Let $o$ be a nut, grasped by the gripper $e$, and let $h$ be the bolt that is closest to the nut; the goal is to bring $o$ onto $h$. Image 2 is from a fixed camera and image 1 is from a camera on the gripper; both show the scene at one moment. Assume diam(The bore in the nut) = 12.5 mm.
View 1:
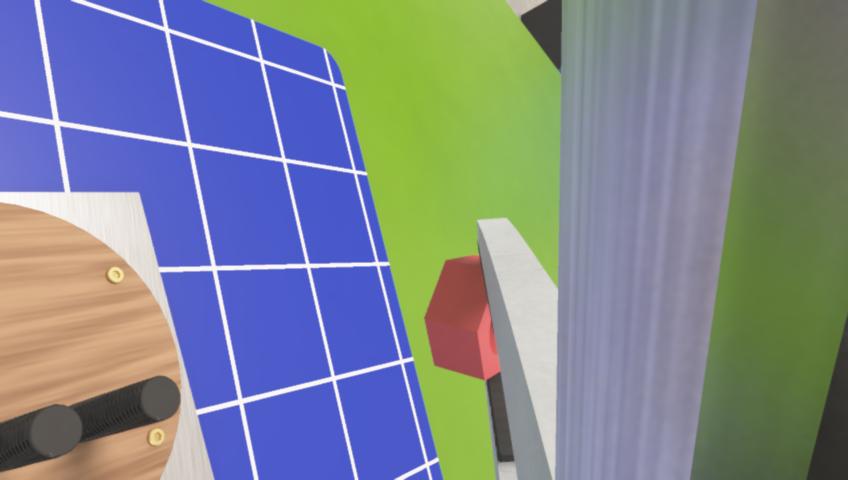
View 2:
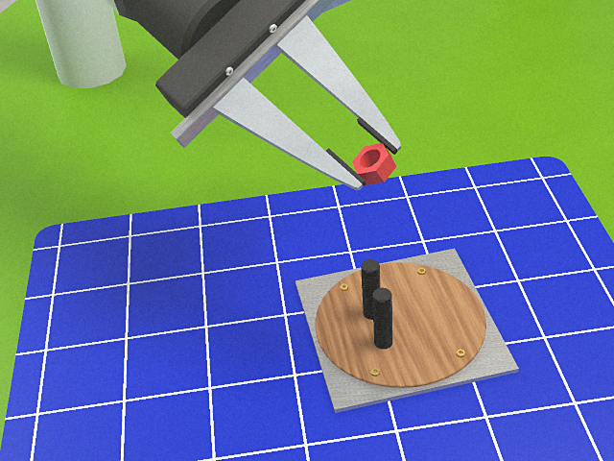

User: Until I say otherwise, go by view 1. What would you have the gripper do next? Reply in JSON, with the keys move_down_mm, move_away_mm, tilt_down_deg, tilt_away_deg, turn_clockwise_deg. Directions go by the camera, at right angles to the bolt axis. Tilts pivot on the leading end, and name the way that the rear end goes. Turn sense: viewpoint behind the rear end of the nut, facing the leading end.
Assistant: {"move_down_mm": 0.0, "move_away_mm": 0.0, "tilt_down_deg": -27, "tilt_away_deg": -2, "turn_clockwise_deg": 0}
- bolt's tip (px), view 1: (161, 397)
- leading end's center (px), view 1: (453, 308)
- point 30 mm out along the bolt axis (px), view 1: (235, 375)
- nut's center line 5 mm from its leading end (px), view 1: (477, 314)
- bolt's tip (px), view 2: (382, 294)
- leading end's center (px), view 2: (378, 170)
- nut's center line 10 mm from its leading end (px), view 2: (370, 158)
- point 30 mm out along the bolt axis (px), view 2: (381, 257)
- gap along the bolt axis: 92.7 mm
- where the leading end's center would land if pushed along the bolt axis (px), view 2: (382, 294)
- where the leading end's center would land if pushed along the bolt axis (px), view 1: (161, 397)

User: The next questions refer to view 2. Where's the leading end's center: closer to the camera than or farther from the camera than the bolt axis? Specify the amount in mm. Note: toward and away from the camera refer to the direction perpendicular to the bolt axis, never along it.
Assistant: 0.0 mm

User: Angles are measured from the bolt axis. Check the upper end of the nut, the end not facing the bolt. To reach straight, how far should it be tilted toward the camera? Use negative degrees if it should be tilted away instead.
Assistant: -9°
